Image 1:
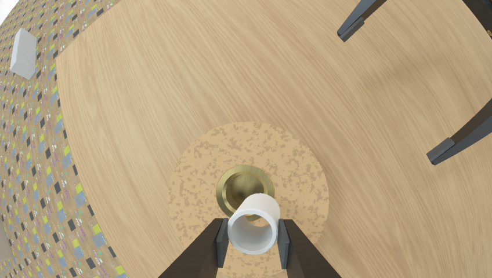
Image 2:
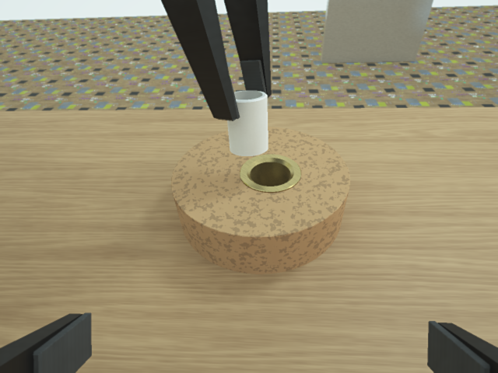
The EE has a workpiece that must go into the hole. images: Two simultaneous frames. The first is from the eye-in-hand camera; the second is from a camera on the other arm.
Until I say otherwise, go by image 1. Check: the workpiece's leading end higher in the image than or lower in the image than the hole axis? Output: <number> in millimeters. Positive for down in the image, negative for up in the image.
8.2

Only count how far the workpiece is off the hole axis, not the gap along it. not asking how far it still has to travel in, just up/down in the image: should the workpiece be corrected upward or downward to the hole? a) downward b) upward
b

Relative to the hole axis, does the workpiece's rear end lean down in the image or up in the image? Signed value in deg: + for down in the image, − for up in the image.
6

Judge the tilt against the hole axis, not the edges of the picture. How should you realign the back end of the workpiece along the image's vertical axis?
Tilt it up
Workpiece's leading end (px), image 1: (260, 212)
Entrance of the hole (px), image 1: (244, 193)
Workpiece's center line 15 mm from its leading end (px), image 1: (256, 221)
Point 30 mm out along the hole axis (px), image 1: (240, 200)
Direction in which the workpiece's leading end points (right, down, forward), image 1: [0.17, 0.06, 0.98]
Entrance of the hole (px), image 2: (270, 171)
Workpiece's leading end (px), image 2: (249, 148)
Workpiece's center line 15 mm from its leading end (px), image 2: (247, 122)
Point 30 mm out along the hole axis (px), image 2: (270, 127)
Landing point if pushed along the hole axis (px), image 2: (250, 174)
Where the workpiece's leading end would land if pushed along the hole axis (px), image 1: (260, 206)
